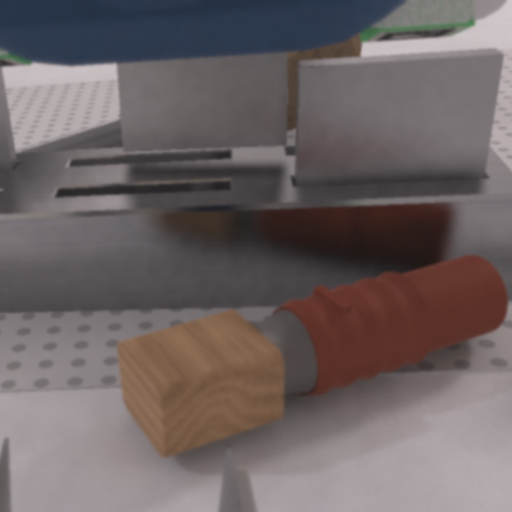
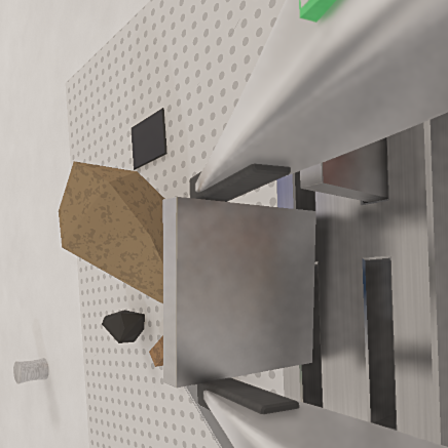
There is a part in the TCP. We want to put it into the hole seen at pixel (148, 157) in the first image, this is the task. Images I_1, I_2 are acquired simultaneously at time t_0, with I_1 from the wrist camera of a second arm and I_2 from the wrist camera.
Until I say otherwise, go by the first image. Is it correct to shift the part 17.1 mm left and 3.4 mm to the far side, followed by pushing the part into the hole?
Not yet. Swing the part's rear end 6 degrees to the near side, pivoting on its leading end. Turn it 5 degrees counterclockwise, as seen from its rear end. Then make that move, and guide it straight in.
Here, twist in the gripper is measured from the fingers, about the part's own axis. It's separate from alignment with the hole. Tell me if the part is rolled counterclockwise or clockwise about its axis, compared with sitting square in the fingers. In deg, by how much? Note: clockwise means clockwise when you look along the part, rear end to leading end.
Clockwise, 5 degrees
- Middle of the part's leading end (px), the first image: (204, 146)
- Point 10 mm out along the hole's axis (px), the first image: (146, 125)
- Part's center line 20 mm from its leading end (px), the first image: (202, 76)
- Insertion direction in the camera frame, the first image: [0.09, 0.85, 0.53]
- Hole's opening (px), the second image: (309, 338)
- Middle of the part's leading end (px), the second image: (306, 287)
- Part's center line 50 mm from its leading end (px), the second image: (175, 292)
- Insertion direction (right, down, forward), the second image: [0.74, -0.03, 0.67]
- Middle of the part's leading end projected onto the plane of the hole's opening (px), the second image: (313, 287)
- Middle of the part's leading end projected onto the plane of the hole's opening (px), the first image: (204, 157)
